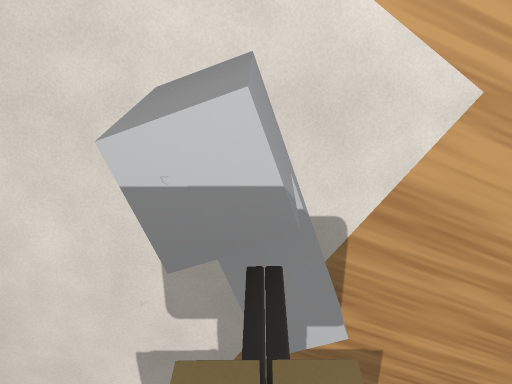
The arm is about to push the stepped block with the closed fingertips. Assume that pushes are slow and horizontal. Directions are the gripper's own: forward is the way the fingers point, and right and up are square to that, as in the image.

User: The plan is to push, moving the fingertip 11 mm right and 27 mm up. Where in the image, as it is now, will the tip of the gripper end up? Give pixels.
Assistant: [311, 203]

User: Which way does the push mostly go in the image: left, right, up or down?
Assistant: up

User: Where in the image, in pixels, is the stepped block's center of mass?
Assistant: [245, 203]

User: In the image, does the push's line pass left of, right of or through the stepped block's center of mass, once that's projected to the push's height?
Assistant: Right of it

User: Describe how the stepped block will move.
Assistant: It slides, and turns counterclockwise by about 10° (seen from above).

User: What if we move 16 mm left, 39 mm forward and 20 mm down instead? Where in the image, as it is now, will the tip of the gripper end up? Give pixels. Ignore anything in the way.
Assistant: [221, 269]
